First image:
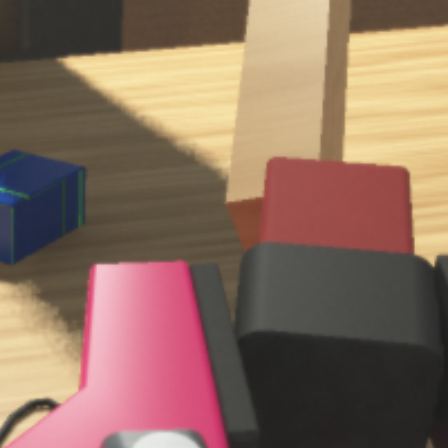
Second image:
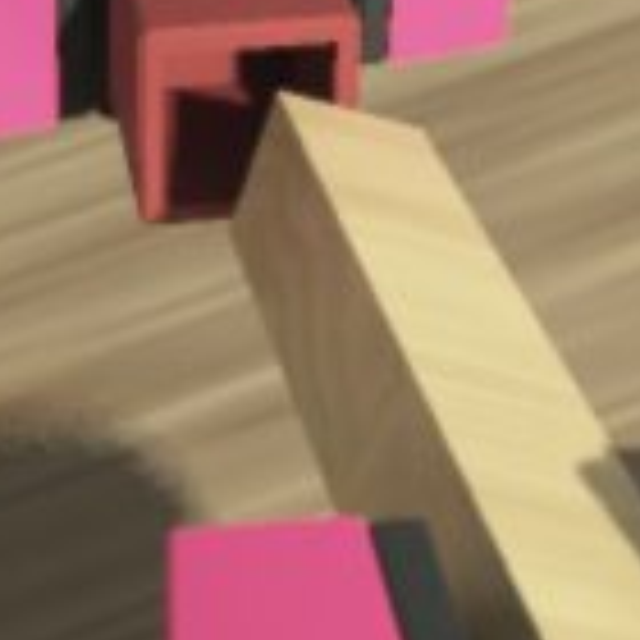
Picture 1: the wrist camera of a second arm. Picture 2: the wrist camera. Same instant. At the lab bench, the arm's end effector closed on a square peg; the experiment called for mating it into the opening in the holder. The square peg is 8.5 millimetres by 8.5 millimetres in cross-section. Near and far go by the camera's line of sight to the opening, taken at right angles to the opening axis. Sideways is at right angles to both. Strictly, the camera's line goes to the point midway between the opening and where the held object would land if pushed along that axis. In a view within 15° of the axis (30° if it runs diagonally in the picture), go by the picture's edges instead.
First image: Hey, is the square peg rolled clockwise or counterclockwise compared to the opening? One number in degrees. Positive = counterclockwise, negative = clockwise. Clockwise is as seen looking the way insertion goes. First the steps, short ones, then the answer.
Across its leading end, its midline runs from [237, 234] to [328, 220]
Matched to the opening, that would run from [236, 223] to [329, 231]
So it's rolled about 19° clockwise
Answer: -19
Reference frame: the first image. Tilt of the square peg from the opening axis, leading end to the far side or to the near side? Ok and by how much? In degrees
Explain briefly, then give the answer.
Leading end at [282, 227]
30 mm back along its center line: [299, 28]
If it were straight, that would be at [291, 70]
The difference has a component of 44.7 px to the near side
At about 8.37 px/mm, that's 44.7 / 8.37 = 5.3 mm
Its back end leans asin(5.3 / 30) = 10° that way, so its leading end points to the far side
Answer: 10° to the far side
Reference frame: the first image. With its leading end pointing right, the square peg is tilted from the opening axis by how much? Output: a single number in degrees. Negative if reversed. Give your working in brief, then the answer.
Leading end at [282, 227]
30 mm back along its center line: [299, 28]
If it were straight, that would be at [291, 70]
The difference has a component of 6.8 px right
At about 9.47 px/mm, that's 6.8 / 9.47 = 0.7 mm
Its back end leans asin(0.7 / 30) = 1° that way, so its leading end points left
Answer: -1
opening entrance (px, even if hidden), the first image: [330, 216]
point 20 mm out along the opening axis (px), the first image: [331, 105]
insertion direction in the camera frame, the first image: [-0.18, 0.63, -0.76]
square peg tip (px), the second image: [324, 180]
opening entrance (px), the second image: [248, 126]
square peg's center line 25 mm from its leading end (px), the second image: [406, 350]
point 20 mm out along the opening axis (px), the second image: [306, 315]
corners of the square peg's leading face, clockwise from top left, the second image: [277, 90], [421, 129], [369, 268], [228, 231]
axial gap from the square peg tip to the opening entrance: 1.8 mm
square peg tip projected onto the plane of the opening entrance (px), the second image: [319, 165]
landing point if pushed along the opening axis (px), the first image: [281, 238]
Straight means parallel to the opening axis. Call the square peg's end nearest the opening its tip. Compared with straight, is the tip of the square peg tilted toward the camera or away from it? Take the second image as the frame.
The tip is tilted 10° away from the camera.
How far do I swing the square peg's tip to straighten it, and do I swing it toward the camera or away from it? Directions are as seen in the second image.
10°, toward the camera
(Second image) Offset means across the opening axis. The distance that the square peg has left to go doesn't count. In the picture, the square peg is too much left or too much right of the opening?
Too much right
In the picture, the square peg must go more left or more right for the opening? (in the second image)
More left
